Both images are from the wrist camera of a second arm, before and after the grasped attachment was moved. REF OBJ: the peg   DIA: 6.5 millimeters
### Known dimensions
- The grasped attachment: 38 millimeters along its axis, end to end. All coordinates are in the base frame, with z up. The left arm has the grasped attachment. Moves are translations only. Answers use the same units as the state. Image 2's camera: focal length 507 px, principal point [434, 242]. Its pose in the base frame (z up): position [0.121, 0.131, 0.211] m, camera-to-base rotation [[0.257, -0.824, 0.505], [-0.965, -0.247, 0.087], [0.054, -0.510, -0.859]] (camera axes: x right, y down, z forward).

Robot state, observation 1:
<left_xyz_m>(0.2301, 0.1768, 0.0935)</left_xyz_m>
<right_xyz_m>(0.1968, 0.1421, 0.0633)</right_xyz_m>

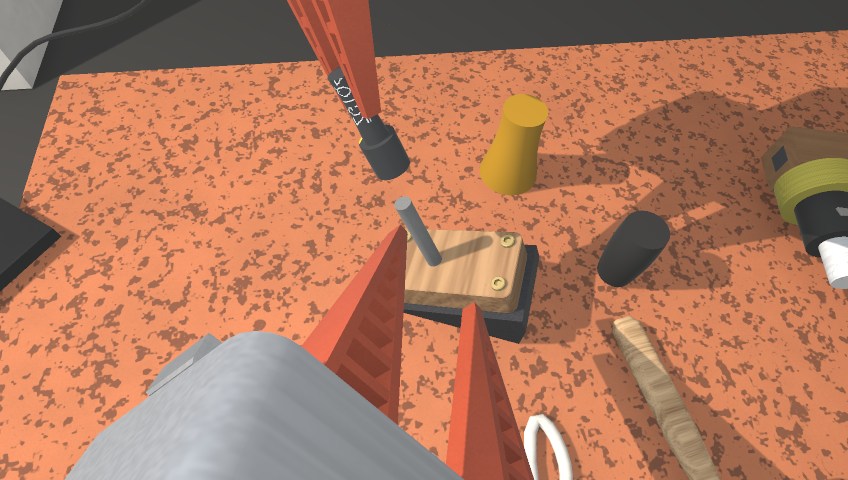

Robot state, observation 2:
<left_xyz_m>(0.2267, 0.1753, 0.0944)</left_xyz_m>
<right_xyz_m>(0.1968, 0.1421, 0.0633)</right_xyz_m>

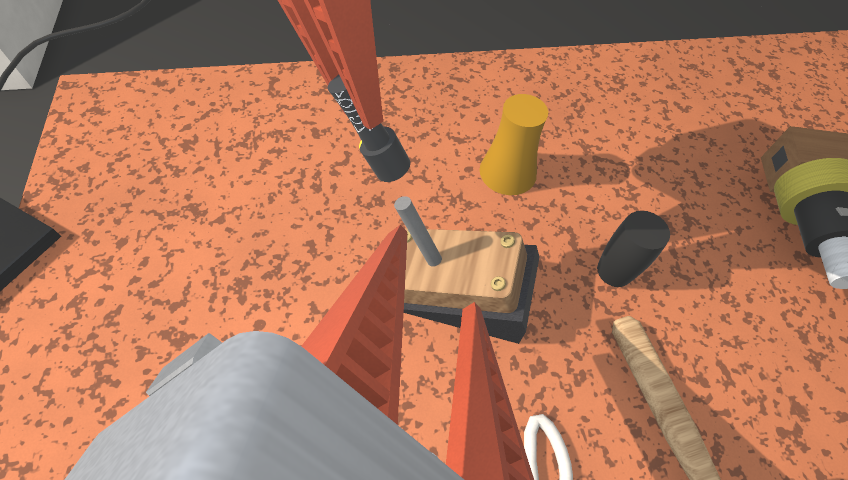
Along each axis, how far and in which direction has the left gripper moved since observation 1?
(-0.0034, -0.0015, 0.0009)
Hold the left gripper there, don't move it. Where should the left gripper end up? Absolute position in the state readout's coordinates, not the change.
(0.2267, 0.1753, 0.0944)
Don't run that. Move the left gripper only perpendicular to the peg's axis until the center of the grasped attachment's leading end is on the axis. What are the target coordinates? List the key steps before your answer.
Now at (0.2267, 0.1753, 0.0944)
Move by (-0.0038, 0.0010, -0.0004)
x: 0.2267 - 0.0038 = 0.2229
y: 0.1753 + 0.0010 = 0.1763
z: 0.0944 - 0.0004 = 0.0940
Final answer: (0.2229, 0.1763, 0.0940)
